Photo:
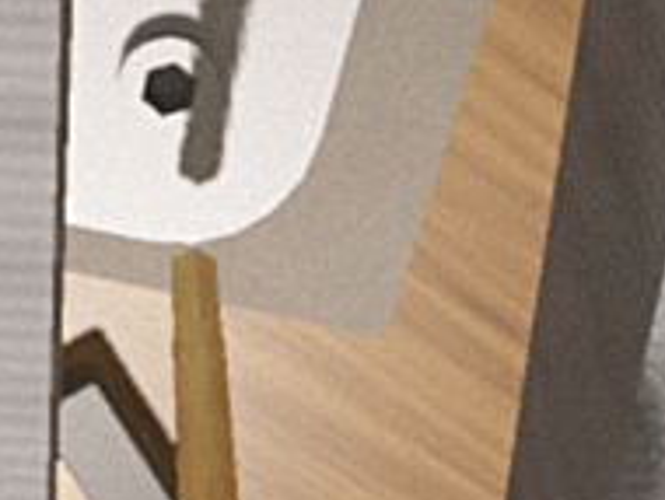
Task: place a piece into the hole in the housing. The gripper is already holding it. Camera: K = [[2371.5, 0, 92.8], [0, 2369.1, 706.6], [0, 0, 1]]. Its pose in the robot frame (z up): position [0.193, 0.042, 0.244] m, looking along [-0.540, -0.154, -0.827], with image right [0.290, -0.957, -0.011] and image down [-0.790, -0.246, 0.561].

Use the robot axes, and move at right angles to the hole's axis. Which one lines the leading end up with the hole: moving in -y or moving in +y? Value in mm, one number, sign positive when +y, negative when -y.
+4.2
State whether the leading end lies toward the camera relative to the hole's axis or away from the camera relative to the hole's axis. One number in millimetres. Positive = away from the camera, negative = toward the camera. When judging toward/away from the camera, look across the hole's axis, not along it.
+9.5
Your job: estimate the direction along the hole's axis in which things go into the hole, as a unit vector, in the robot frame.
[0.00, 0.00, -1.00]
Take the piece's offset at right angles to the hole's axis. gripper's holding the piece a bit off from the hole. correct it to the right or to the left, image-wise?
to the left
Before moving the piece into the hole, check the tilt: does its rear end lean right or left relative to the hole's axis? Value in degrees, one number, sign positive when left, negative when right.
-0.2
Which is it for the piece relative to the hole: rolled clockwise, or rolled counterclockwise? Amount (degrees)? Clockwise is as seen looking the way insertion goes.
counterclockwise, 10.3°
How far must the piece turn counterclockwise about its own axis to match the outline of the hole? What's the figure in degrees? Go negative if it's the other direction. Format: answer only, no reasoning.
-10.3
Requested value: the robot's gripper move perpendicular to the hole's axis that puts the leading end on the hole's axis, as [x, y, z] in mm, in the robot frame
[8.6, 4.2, 0.0]
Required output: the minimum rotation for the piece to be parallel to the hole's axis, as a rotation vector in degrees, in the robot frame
[-1, 1, 0]
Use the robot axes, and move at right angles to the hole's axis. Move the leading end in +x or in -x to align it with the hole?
+x
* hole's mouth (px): x=168, y=89
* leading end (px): x=193, y=269
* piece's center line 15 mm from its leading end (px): x=201, y=386
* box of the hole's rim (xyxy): [140, 61, 197, 117]
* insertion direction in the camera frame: [0.01, -0.56, 0.83]
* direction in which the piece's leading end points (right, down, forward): [0.01, -0.58, 0.82]
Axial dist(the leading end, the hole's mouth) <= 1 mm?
no
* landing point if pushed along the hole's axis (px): x=191, y=240
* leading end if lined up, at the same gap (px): x=169, y=115
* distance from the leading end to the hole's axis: 9.6 mm
